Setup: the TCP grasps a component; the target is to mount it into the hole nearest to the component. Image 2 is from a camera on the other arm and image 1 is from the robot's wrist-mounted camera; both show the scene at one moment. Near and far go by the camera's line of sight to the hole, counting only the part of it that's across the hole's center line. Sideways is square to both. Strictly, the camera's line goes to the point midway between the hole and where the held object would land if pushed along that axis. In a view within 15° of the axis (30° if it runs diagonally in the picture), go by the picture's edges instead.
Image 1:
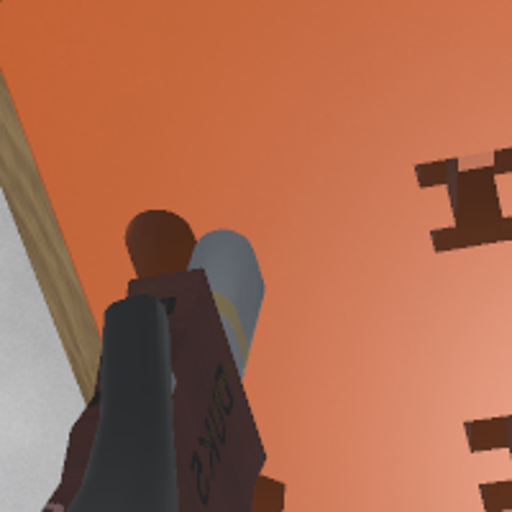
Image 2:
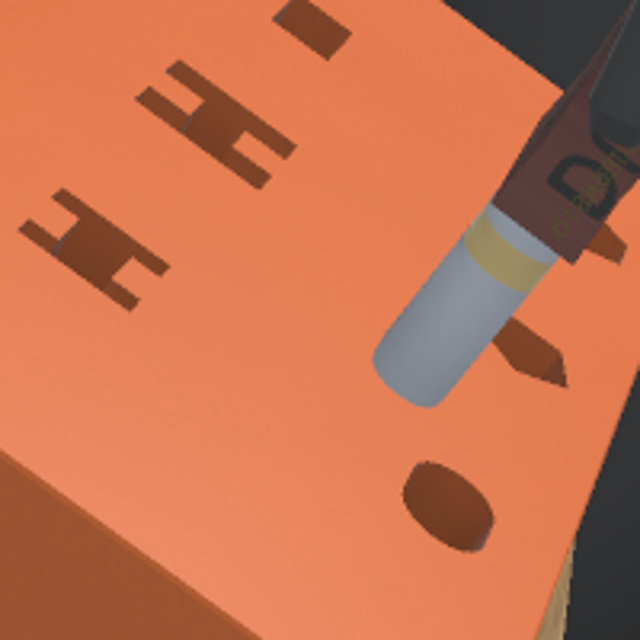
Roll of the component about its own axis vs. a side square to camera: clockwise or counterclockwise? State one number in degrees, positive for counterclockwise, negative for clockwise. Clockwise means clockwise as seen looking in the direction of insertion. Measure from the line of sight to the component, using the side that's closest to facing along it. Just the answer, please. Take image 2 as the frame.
3.5
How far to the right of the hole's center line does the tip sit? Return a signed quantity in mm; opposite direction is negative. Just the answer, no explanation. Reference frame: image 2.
-9.2
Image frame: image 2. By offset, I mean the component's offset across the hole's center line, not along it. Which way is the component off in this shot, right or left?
It's off to the left.
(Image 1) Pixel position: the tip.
[230, 269]
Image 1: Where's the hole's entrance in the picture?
[165, 255]
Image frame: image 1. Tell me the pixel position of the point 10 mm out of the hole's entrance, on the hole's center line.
[149, 301]
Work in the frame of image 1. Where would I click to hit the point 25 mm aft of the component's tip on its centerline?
[189, 406]
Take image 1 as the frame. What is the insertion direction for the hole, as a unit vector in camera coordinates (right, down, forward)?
[0.10, -0.52, 0.85]
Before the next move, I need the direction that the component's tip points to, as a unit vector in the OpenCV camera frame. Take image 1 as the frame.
[0.11, -0.54, 0.83]
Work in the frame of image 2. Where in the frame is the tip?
[409, 371]
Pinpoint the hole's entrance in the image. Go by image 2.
[448, 506]
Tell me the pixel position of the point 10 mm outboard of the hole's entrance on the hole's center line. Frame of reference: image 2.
[519, 419]
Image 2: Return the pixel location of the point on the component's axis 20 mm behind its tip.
[561, 182]
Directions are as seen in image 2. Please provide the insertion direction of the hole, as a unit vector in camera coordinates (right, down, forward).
[-0.52, 0.68, 0.51]
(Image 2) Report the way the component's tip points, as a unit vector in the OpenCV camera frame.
[-0.54, 0.68, 0.49]
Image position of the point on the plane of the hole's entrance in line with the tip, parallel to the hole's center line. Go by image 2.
[353, 445]
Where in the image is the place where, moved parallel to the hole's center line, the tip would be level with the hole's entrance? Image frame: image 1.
[240, 232]
